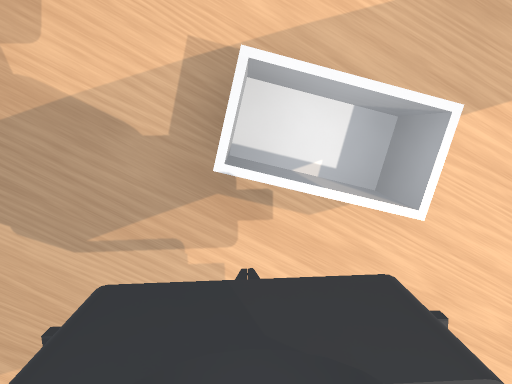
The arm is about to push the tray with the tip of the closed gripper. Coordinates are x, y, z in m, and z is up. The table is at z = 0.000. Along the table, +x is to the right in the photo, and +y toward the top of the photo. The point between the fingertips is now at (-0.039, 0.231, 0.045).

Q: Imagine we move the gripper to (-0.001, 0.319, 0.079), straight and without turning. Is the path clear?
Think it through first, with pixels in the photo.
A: Path of the gripper's tip: (247, 277) to (360, 70)
Height above the table: 0.045 m to 0.079 m
Nothing is in the way.
Answer: Yes.
